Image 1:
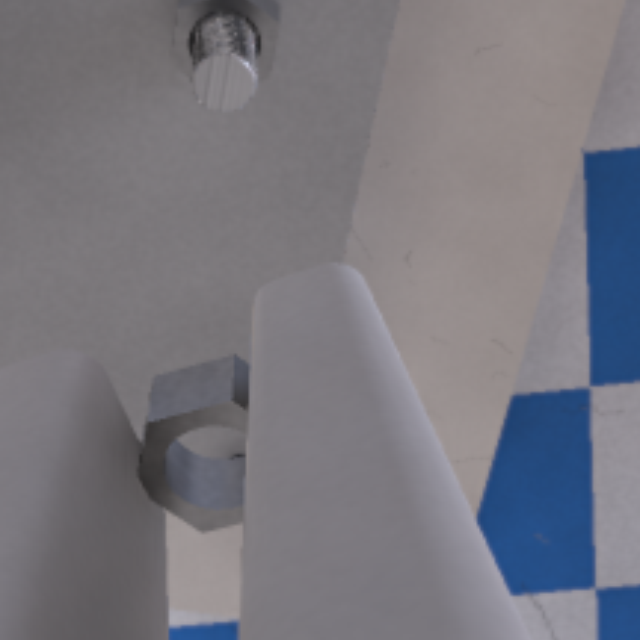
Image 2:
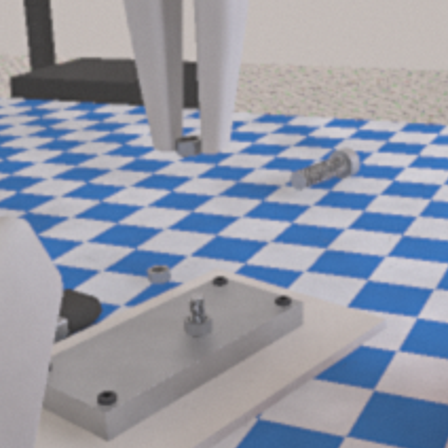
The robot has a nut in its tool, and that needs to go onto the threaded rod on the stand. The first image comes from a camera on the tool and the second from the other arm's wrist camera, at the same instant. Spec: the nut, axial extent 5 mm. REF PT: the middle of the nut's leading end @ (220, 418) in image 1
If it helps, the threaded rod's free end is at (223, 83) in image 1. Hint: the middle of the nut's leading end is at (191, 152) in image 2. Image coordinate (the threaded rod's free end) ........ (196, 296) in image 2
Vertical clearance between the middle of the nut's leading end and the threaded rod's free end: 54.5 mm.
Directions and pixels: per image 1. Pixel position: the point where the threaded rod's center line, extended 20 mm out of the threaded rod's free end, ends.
(221, 188)
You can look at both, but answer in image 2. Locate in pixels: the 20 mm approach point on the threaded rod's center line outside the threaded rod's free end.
(193, 245)
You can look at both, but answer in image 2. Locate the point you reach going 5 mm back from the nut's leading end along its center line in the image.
(189, 139)
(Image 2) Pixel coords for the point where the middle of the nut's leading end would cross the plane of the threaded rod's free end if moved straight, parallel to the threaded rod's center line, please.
(199, 294)
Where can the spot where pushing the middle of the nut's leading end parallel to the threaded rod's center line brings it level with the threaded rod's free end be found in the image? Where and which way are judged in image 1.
(227, 69)
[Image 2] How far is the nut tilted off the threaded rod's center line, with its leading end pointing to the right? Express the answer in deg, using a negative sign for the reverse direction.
3
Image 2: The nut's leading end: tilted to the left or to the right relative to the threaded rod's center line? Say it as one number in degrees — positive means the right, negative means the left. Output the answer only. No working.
3
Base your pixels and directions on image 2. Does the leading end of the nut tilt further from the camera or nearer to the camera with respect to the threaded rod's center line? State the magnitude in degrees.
further, 1°
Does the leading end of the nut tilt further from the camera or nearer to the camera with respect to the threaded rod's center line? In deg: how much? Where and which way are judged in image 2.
further, 1°
